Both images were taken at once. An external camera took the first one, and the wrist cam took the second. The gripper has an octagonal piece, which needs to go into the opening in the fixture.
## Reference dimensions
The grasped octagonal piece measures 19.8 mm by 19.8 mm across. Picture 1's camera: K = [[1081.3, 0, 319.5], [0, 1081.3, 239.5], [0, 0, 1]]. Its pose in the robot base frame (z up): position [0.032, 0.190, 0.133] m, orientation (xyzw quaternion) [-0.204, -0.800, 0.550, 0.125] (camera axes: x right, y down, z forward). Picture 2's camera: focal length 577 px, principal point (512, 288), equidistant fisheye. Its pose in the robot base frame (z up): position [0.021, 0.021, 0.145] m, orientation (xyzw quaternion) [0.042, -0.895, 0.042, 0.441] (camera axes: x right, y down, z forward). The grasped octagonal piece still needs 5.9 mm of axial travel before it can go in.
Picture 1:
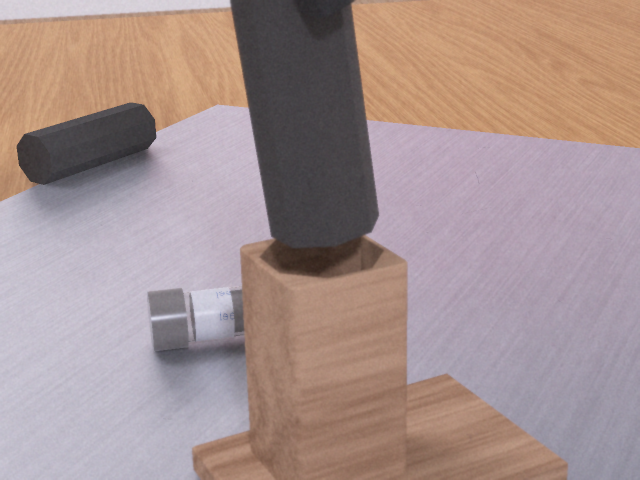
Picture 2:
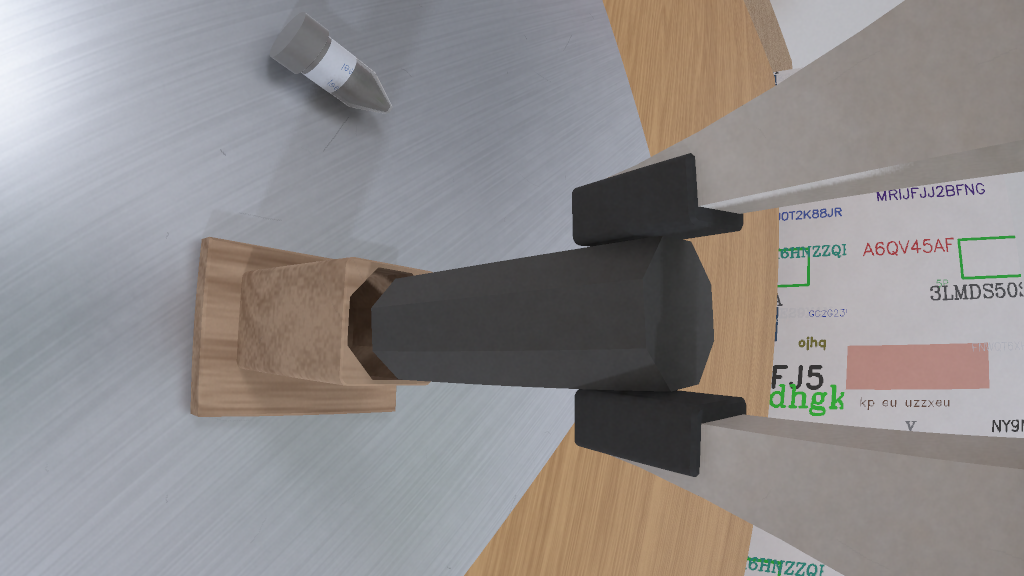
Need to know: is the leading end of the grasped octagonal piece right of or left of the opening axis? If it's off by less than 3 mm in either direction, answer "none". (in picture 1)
none

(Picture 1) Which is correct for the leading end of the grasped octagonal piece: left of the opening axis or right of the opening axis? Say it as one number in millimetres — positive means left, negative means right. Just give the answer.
-0.8

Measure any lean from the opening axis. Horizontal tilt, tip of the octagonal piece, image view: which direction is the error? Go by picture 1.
Right

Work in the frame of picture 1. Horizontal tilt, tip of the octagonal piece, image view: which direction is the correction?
Left

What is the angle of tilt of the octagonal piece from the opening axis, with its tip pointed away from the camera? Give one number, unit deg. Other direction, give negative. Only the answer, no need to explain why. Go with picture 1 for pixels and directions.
1

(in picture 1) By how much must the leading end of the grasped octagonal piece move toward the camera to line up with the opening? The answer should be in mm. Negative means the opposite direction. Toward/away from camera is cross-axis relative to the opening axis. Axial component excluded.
-0.4

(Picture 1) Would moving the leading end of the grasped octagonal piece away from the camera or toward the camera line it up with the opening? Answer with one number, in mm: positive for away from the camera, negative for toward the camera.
0.4

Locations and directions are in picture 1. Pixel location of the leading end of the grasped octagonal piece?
(325, 225)

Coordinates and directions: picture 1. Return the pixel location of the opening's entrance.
(321, 253)

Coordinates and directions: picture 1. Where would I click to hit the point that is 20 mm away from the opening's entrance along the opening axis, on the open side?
(319, 155)

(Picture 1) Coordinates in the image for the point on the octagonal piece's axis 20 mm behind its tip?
(310, 127)

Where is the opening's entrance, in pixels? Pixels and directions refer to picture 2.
(392, 324)

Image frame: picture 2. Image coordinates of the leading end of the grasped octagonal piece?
(413, 328)

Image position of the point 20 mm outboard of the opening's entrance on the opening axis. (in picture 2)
(463, 325)

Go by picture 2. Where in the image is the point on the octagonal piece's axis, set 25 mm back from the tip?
(501, 324)

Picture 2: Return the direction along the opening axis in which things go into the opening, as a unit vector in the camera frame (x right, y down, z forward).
[-0.79, 0.04, 0.61]

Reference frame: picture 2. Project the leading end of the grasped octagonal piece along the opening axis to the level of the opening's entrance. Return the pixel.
(394, 328)

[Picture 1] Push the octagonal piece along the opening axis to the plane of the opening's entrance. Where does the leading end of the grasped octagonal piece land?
(326, 254)

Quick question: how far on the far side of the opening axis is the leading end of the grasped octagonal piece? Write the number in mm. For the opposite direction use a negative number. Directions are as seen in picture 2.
0.5

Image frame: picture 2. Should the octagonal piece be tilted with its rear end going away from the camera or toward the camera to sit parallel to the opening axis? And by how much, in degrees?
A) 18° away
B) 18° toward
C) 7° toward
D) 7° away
D
